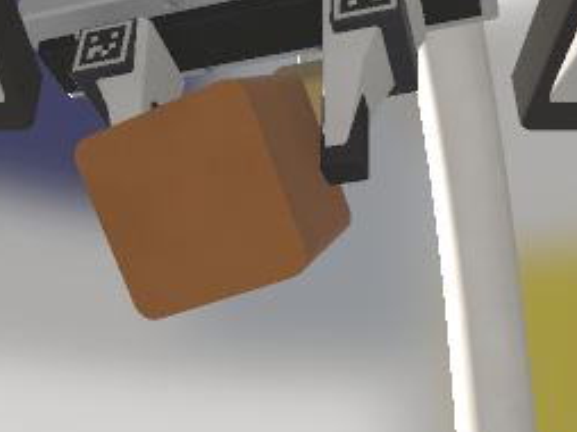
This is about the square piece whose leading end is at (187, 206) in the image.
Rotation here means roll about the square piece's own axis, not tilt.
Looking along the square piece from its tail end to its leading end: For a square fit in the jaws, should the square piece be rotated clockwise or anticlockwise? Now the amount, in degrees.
anticlockwise, 11.6°
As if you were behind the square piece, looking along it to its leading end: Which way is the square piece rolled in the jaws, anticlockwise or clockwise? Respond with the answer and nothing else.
clockwise
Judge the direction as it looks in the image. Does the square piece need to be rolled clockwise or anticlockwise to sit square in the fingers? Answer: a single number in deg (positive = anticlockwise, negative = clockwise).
-11.6
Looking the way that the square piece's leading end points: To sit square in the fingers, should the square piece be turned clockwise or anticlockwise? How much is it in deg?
anticlockwise, 11.6°
